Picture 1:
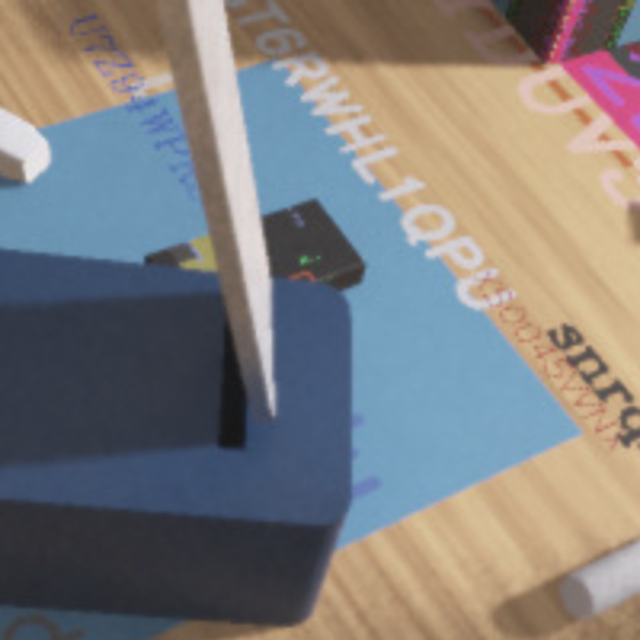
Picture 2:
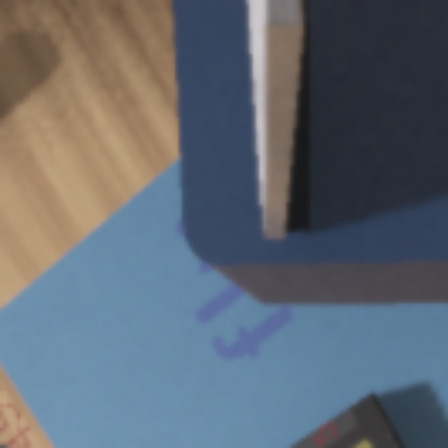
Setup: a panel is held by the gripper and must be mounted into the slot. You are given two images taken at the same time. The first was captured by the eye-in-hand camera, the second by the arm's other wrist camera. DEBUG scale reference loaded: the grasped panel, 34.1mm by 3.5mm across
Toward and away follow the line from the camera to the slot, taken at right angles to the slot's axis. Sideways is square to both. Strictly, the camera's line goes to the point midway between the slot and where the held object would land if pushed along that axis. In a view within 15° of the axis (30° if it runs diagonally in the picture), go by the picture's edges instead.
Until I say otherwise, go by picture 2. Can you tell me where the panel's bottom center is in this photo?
(266, 124)
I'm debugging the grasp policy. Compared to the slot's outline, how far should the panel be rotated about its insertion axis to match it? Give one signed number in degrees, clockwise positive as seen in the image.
3°
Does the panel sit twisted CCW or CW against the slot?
It sits twisted 3° CCW.
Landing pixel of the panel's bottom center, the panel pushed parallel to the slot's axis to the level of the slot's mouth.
(271, 131)
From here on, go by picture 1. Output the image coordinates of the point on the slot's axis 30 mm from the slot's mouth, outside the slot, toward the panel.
(251, 215)
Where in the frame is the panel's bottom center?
(262, 347)
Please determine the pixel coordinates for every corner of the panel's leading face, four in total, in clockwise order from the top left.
(251, 278), (269, 275), (274, 421), (254, 424)
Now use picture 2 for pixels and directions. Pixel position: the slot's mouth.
(295, 113)
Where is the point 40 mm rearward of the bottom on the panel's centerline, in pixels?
(267, 9)
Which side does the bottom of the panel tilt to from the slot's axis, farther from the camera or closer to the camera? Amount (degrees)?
Farther, 10 deg
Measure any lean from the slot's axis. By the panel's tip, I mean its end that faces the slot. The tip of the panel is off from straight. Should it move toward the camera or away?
toward
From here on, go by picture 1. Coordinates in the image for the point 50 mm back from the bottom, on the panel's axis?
(198, 26)
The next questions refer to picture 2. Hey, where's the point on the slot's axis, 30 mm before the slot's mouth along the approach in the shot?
(247, 28)
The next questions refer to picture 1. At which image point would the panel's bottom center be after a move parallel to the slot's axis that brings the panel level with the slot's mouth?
(260, 360)
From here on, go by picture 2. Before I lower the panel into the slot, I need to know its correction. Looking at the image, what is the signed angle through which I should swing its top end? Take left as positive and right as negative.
12°
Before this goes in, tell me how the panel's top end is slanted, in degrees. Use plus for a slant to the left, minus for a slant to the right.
-12°
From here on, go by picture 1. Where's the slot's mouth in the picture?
(235, 368)
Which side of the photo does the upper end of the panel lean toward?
The left.
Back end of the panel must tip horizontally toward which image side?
Right
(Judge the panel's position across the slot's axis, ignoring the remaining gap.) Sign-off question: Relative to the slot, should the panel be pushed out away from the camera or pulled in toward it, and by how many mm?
In toward the camera, 2.7 mm
